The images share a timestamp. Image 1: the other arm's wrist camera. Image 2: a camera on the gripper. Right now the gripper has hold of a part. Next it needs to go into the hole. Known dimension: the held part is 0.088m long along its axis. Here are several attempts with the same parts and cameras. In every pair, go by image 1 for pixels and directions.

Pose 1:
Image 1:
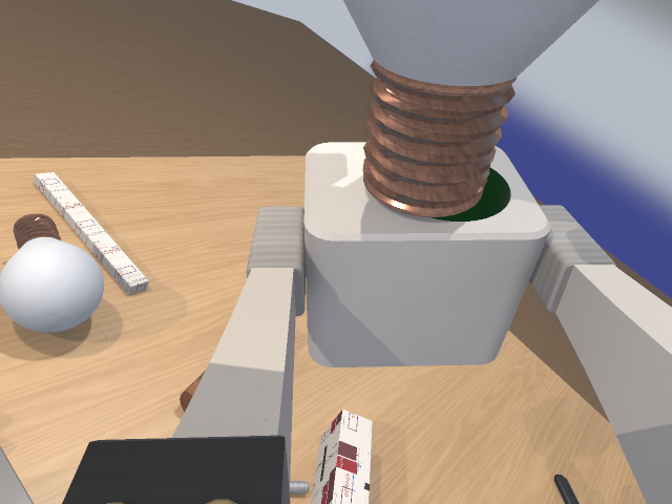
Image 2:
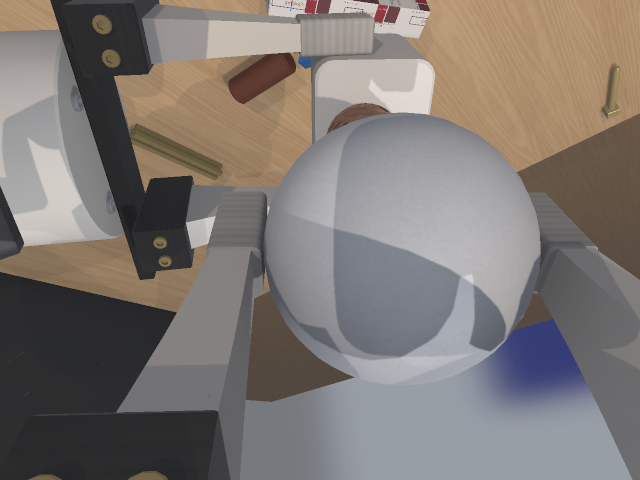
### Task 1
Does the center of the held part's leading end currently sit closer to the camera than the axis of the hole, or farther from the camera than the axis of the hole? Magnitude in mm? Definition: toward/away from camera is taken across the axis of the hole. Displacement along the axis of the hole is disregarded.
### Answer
closer, 3.9 mm

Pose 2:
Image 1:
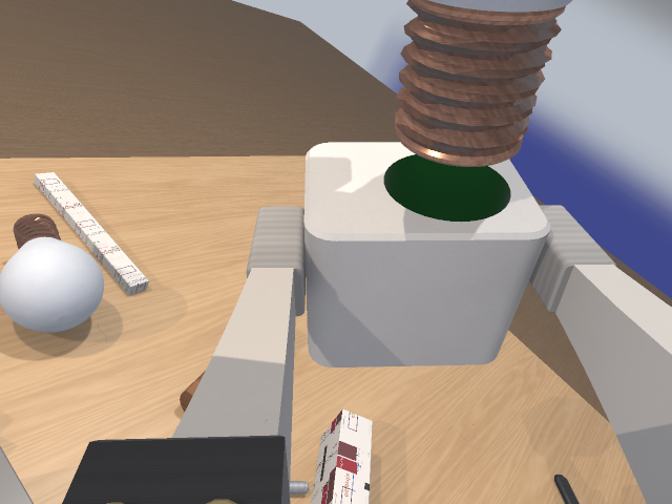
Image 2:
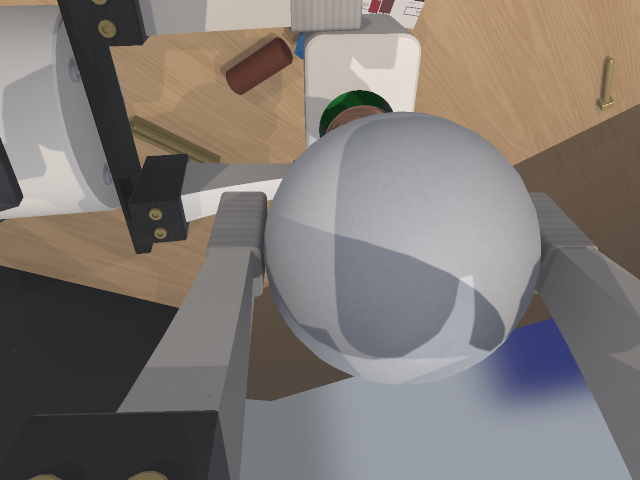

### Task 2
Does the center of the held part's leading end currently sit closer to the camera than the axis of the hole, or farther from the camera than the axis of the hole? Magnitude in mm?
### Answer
0.0 mm

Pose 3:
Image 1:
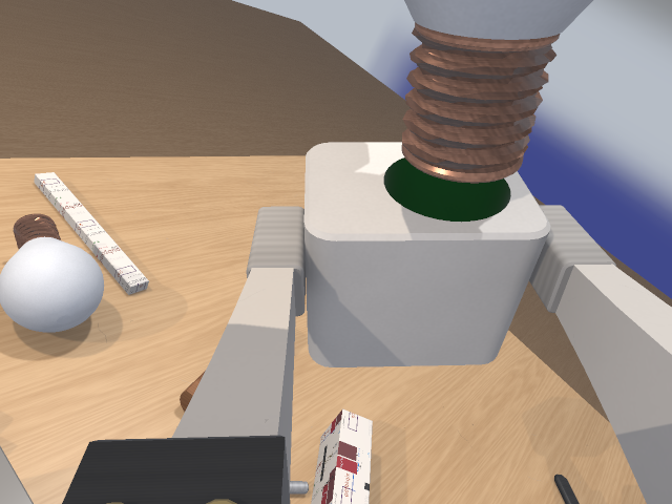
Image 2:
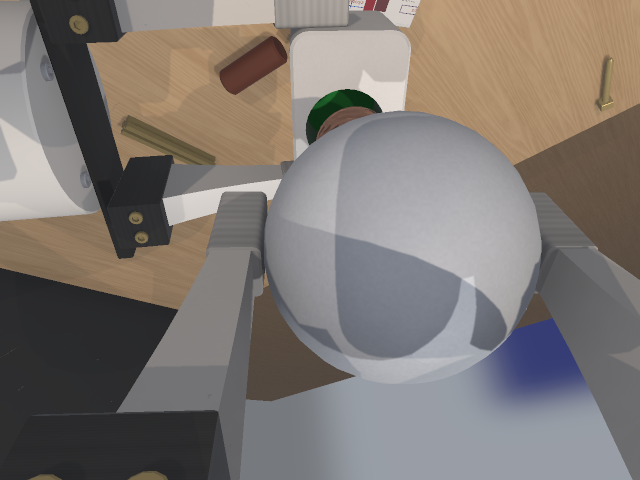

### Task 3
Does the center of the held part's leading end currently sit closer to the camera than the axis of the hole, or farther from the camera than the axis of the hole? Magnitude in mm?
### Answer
farther, 2.6 mm

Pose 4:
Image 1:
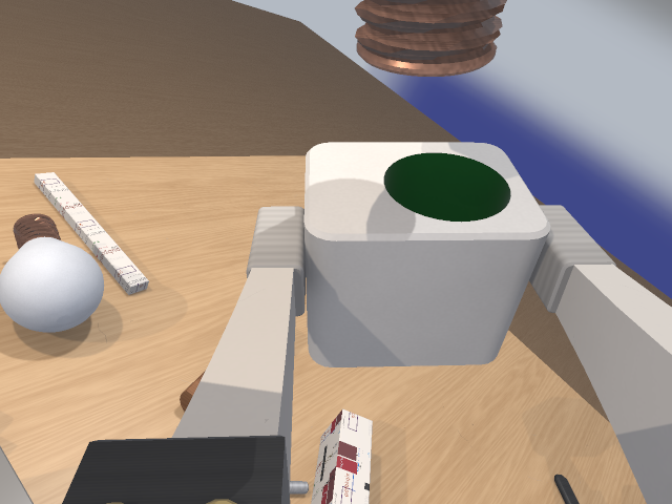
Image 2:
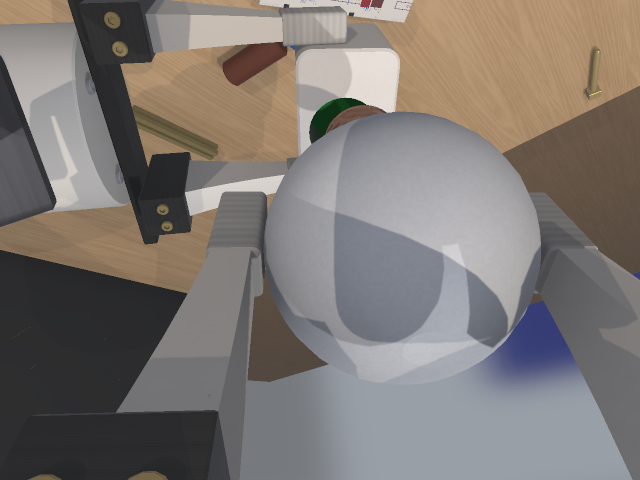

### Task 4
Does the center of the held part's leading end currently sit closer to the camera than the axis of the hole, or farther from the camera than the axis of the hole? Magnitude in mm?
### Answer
farther, 0.7 mm

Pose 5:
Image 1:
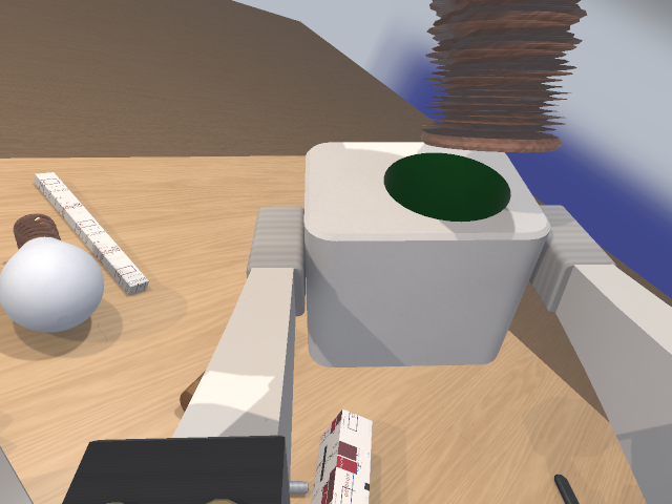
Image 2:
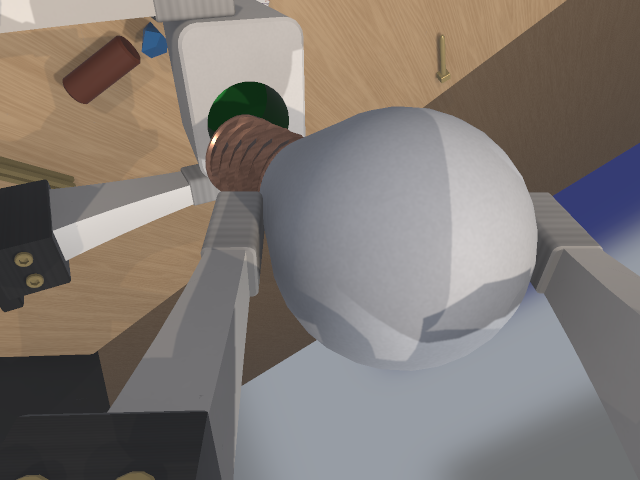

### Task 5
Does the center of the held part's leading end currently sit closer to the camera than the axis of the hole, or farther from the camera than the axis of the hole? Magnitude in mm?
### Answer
closer, 5.0 mm
